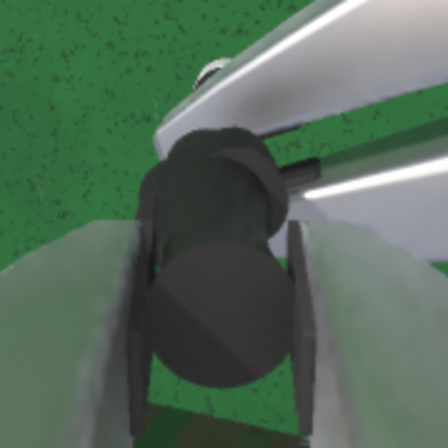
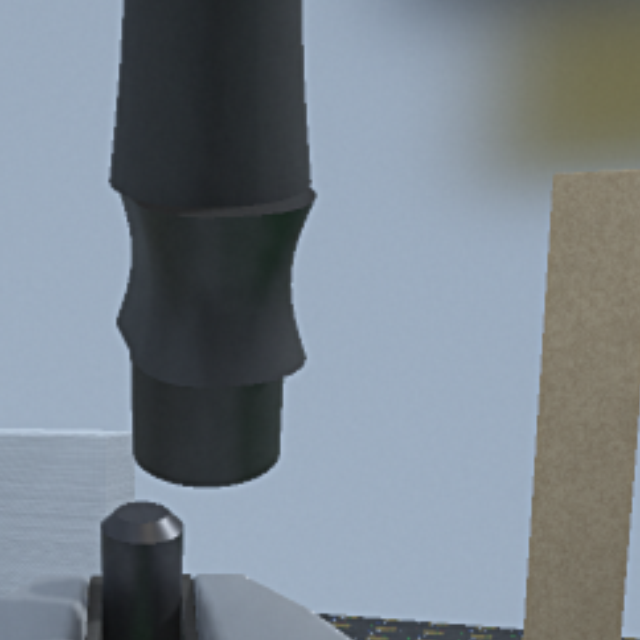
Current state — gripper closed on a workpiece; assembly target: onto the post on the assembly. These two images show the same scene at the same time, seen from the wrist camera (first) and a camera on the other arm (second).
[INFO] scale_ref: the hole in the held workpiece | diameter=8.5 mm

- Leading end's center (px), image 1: [207, 170]
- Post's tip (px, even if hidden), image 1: [191, 199]
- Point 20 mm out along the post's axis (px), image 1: [178, 239]
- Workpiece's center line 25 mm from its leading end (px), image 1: [212, 218]
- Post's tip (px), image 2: [142, 512]
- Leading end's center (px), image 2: [206, 454]
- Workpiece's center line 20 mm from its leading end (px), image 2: [209, 220]
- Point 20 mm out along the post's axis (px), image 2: [143, 297]
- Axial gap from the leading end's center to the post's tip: 7.8 mm
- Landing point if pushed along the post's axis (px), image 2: [203, 535]
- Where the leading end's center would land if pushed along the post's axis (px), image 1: [211, 157]
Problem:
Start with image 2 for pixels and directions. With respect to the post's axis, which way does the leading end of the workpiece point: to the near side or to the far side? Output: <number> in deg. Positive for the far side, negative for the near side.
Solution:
6
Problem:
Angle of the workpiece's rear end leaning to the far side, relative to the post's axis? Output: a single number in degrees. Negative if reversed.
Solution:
-6
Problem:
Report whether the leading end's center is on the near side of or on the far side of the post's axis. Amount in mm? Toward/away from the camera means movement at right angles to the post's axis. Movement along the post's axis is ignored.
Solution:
5.0 mm to the near side
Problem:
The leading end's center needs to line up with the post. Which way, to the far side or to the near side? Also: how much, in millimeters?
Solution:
5.0 mm to the far side
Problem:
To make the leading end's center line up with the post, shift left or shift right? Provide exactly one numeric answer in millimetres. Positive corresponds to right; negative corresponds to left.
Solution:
-5.6
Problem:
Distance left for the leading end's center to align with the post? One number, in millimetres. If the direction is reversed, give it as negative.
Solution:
5.6
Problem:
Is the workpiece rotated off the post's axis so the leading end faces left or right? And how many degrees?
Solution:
1° right
